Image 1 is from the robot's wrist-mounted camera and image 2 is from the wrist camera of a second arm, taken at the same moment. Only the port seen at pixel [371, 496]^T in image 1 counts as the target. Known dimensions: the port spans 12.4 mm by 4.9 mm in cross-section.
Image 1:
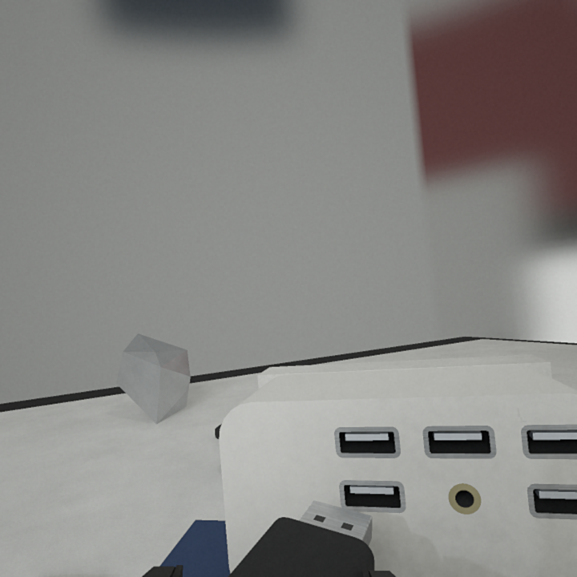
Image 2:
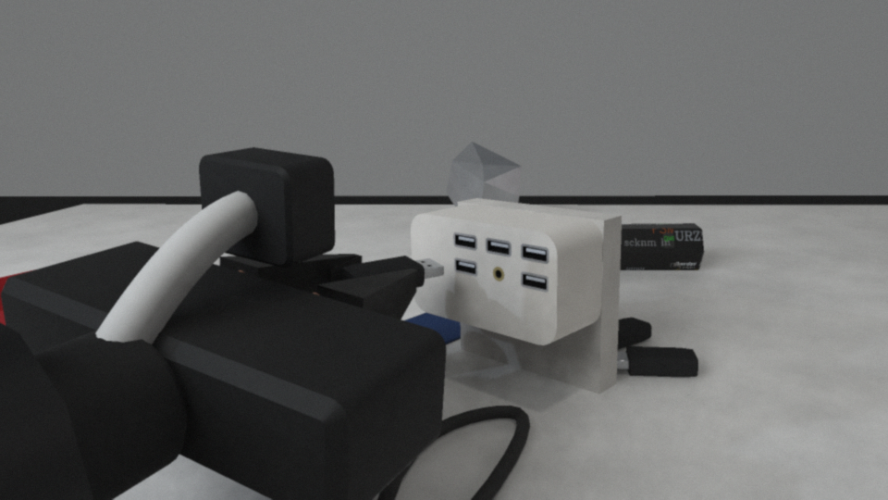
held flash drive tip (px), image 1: (341, 518)
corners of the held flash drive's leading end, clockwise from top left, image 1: (313, 499), (372, 515), (372, 538), (312, 521)
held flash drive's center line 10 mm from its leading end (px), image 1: (325, 548)
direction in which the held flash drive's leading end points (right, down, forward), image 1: [0.42, 0.01, 0.91]
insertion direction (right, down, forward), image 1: [0.23, 0.01, 0.97]
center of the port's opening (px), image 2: (465, 267)
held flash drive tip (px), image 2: (436, 266)
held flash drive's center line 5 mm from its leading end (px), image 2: (427, 268)
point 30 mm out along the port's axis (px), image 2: (418, 280)
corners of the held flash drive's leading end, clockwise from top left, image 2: (429, 257), (444, 265), (444, 275), (429, 267)
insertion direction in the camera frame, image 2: [0.70, -0.18, 0.69]
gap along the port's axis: 14 mm
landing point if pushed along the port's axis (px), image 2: (457, 260)
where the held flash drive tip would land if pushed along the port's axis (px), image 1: (347, 486)
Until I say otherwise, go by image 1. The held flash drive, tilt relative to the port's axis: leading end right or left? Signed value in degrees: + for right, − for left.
11
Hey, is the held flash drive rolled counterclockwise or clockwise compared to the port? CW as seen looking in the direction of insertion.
clockwise
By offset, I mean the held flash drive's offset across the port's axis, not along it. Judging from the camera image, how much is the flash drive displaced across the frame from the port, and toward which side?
6 mm toward the left
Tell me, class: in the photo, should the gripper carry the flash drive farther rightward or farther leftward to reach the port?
It should carry it farther rightward.
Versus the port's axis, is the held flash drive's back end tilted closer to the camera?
no
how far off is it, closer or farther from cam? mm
closer, 1 mm
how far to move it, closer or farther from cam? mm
farther, 1 mm
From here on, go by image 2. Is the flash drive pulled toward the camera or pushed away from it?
pushed
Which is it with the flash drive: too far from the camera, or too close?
Too far from the camera, 4 mm.
